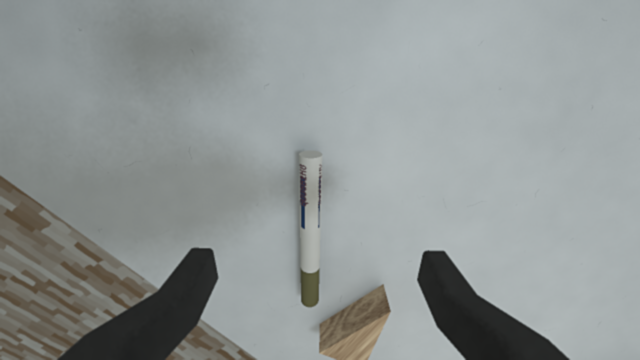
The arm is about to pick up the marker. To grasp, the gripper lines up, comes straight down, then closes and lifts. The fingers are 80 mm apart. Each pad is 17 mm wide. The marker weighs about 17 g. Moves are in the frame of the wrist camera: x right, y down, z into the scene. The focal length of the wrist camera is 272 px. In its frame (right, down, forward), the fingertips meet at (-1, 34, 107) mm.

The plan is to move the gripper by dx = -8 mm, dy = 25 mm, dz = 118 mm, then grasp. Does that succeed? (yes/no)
yes

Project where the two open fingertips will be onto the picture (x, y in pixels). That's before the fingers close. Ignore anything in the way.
(260, 250) and (357, 251)

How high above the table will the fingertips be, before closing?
7 mm

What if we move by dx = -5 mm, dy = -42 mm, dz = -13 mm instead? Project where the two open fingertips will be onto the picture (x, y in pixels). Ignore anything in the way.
(186, 153) and (418, 156)

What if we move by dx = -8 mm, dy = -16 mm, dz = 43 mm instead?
(232, 211) and (377, 213)
